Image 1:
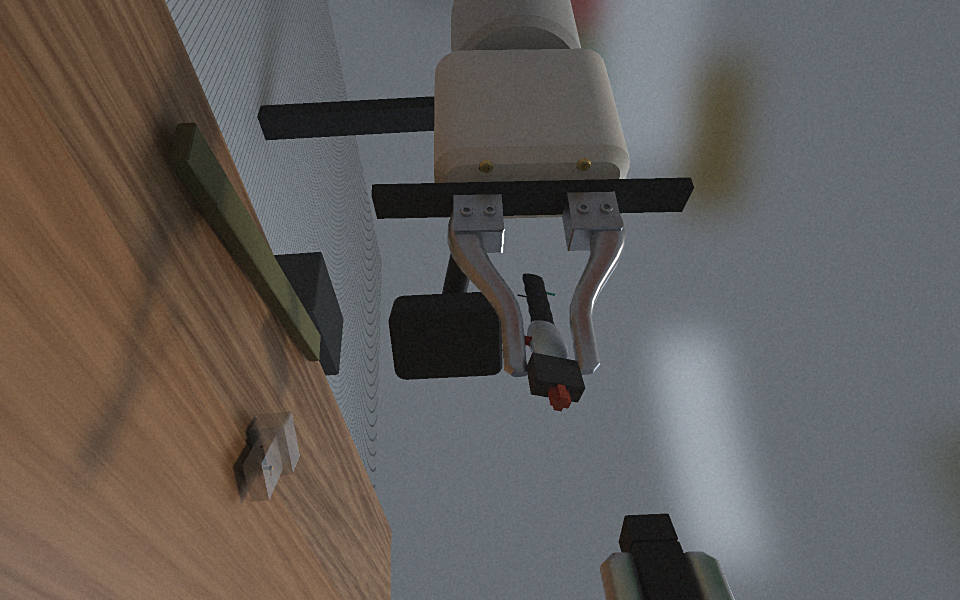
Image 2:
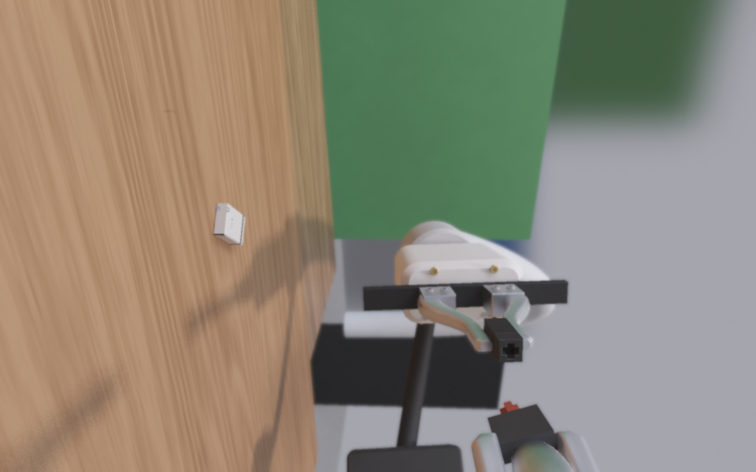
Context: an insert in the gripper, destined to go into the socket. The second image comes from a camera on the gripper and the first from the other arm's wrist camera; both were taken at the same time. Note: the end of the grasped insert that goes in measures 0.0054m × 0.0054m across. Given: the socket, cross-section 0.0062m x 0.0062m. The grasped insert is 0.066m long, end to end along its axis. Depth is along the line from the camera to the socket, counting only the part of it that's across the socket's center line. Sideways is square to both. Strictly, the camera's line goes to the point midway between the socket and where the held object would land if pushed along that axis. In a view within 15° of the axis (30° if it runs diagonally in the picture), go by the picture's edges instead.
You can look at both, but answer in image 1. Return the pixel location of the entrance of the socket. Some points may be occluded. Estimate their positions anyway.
(642, 526)
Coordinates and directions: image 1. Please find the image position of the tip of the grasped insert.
(561, 404)
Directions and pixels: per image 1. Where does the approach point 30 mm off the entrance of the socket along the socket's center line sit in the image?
(608, 424)
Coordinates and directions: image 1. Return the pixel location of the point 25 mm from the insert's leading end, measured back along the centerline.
(548, 346)
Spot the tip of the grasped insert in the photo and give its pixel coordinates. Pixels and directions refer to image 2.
(508, 409)
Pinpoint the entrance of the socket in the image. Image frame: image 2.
(510, 351)
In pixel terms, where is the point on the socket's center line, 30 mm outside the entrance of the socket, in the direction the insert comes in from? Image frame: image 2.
(540, 392)
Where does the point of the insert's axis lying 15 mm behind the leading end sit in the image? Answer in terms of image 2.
(526, 443)
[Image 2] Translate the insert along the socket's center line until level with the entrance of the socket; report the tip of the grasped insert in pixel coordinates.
(480, 354)
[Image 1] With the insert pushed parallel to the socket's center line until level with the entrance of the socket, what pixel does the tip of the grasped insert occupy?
(590, 525)
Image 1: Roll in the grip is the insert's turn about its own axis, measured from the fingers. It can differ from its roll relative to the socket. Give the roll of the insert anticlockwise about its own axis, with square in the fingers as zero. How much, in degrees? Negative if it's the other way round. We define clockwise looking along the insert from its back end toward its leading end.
16
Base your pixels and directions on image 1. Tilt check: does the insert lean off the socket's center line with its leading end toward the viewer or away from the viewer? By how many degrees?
away, 1 degree
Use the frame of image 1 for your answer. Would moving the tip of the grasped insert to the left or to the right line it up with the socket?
right
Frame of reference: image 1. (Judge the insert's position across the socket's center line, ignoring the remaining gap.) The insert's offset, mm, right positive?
-11 mm
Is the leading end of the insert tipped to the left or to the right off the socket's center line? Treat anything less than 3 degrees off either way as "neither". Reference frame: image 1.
neither
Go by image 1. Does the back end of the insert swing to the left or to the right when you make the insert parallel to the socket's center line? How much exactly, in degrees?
left, 1 degree
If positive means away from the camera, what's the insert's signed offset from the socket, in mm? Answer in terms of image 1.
-5 mm
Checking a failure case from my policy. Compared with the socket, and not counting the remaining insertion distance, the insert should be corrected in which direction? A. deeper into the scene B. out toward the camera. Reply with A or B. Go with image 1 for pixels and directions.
A
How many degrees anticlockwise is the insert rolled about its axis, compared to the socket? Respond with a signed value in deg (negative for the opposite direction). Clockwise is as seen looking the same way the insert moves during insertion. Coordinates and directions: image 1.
16
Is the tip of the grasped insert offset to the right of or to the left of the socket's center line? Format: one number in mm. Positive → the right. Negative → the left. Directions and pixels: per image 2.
-11
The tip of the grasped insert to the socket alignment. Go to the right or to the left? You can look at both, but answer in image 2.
right
